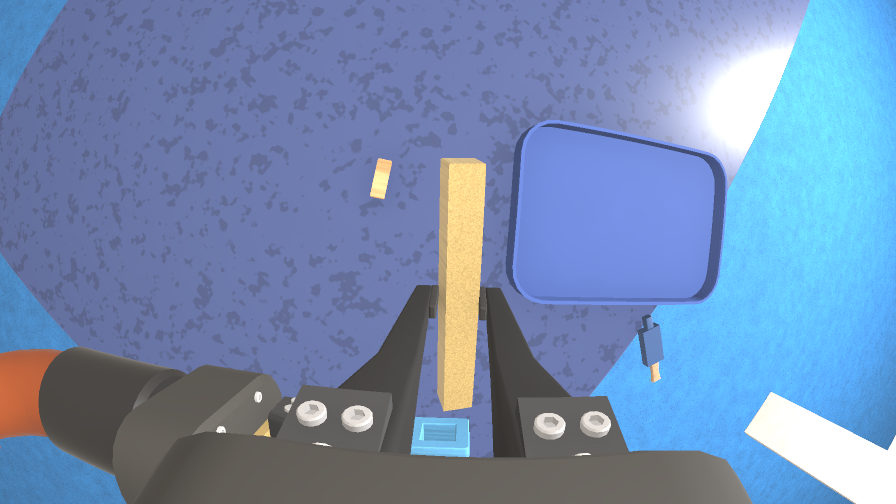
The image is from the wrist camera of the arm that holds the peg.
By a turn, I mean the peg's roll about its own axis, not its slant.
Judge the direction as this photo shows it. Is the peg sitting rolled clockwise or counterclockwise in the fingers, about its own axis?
counterclockwise
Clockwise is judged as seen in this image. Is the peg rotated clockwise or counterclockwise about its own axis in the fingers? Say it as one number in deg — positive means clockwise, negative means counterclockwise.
-16
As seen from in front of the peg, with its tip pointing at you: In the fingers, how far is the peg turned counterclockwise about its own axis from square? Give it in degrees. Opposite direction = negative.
-16
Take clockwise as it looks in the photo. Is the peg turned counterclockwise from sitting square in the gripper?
yes
